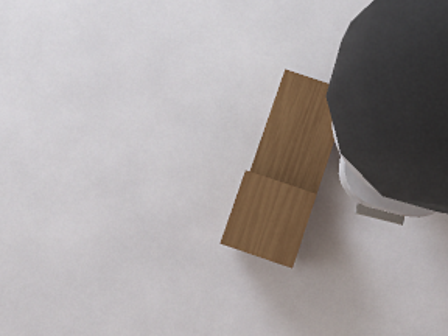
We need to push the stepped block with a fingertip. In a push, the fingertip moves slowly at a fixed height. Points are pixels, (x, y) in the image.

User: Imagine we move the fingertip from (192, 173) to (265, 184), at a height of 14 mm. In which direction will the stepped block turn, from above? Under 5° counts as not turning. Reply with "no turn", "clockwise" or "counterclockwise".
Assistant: no turn
